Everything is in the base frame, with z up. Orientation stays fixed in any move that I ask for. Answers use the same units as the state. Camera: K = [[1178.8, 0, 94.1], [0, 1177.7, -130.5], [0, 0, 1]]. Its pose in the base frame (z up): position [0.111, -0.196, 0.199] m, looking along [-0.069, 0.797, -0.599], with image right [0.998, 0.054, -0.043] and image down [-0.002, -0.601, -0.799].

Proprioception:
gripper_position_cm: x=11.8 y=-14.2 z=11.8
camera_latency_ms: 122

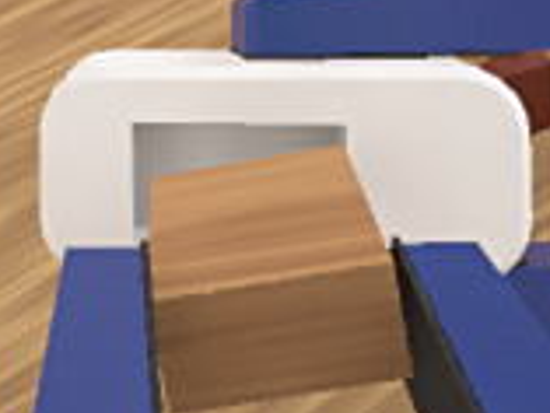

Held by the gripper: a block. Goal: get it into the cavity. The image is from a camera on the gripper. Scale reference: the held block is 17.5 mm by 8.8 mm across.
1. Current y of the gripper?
-14.2

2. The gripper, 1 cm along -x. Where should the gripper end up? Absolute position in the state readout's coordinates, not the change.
x=10.8 y=-14.2 z=11.8
